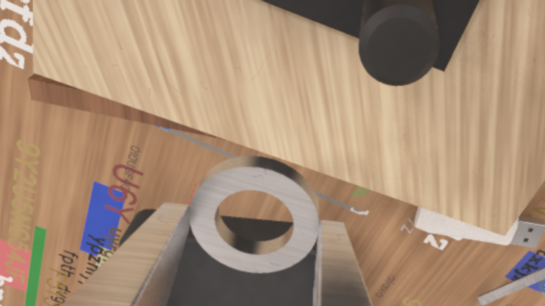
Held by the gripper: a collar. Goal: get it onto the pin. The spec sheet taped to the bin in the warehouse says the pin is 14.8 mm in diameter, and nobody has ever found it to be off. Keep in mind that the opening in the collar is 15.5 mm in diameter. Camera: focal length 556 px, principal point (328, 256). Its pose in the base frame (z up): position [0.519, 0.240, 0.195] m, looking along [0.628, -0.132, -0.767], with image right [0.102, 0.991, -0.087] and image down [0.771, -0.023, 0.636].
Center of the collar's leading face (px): (257, 210)
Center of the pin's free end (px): (398, 50)
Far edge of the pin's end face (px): (390, 80)
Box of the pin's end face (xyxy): [366, 17, 430, 81]
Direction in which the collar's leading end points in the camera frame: [0.02, -0.63, 0.78]
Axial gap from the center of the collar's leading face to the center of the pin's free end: 11.3 mm
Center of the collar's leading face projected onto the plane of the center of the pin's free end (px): (266, 181)
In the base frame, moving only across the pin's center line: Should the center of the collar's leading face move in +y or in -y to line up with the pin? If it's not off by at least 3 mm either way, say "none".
+y
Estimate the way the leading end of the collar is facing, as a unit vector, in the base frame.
[0.01, -0.07, -1.00]
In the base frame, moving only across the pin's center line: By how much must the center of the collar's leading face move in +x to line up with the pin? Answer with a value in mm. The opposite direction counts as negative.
-26.3
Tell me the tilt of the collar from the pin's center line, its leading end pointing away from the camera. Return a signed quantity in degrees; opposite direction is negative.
2
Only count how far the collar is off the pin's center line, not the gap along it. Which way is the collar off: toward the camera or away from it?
Away from the camera, 33.5 mm.
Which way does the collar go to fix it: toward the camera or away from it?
Toward the camera, 33.5 mm.
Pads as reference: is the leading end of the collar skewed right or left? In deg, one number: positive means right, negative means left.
0
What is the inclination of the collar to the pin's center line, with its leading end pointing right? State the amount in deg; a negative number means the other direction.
-4
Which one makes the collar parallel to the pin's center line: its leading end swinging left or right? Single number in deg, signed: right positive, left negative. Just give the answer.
4
